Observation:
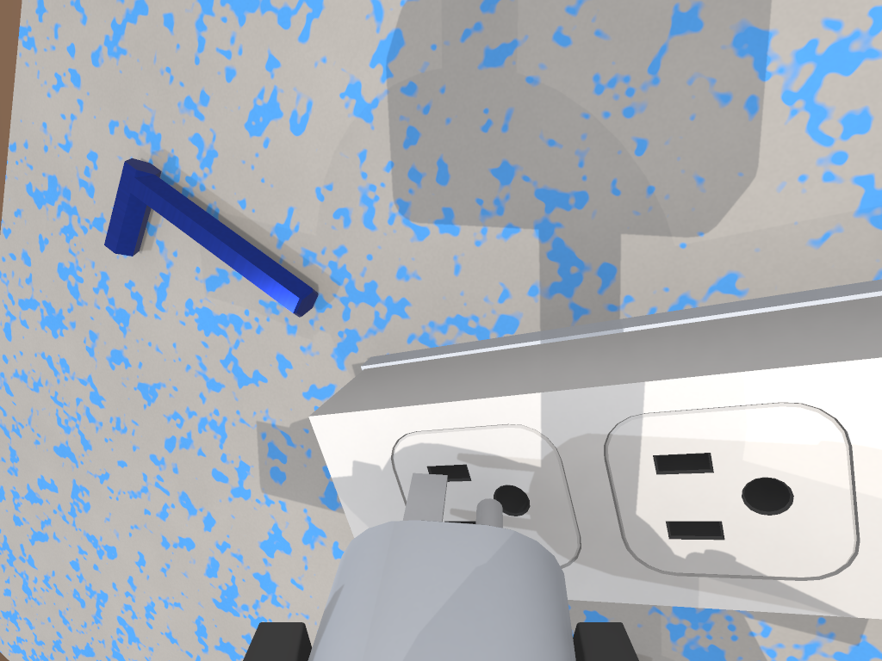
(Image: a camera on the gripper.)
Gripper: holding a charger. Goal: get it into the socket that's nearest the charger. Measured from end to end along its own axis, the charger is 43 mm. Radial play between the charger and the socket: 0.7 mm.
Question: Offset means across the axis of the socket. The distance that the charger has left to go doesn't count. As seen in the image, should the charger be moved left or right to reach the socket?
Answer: Right
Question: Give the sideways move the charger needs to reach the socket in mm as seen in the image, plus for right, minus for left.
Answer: +3.8 mm
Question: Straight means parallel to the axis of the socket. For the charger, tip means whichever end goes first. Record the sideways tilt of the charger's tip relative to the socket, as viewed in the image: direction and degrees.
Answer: Left, 15°
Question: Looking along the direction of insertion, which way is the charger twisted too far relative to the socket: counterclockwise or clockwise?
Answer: clockwise
